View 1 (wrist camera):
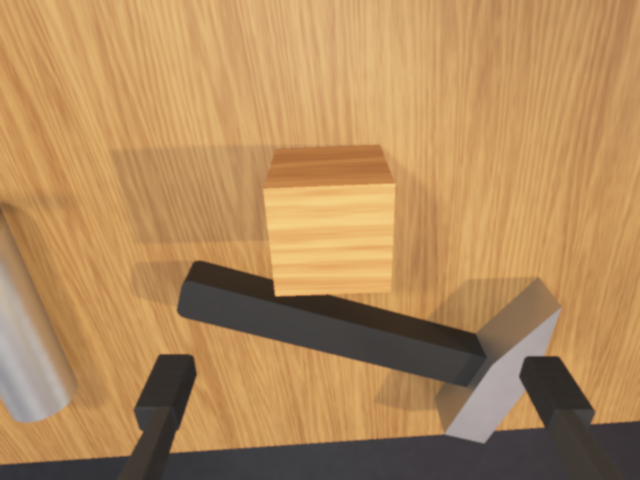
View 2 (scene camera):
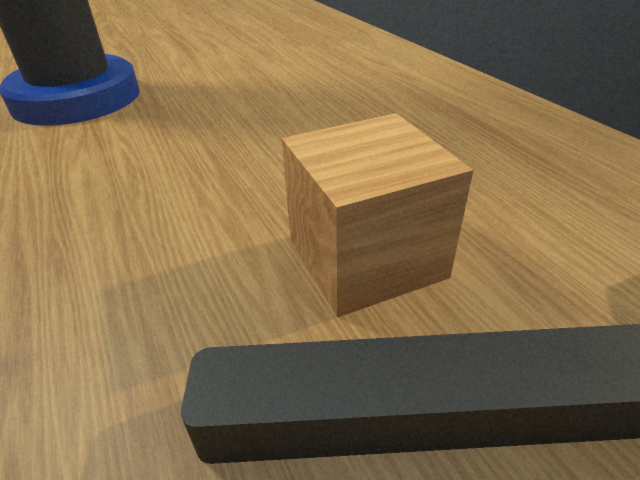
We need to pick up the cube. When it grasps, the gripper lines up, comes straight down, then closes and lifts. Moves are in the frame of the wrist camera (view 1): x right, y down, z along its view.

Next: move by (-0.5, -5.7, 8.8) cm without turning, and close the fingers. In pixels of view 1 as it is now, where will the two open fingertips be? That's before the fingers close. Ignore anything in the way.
(237, 191) and (424, 192)

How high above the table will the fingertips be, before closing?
1.4 cm

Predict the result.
It's held firmly, and lifts cleanly.

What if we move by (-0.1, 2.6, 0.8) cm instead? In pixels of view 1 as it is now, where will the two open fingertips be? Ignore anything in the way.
(200, 446) and (505, 448)

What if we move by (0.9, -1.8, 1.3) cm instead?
(236, 292) and (530, 294)

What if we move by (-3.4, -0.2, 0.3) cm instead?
(76, 354) and (393, 355)

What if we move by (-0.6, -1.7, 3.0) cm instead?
(203, 289) and (463, 290)

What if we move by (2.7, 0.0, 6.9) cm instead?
(305, 318) and (510, 319)

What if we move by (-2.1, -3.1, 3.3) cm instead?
(162, 247) and (416, 248)

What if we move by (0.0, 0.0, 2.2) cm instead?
(215, 344) and (489, 345)
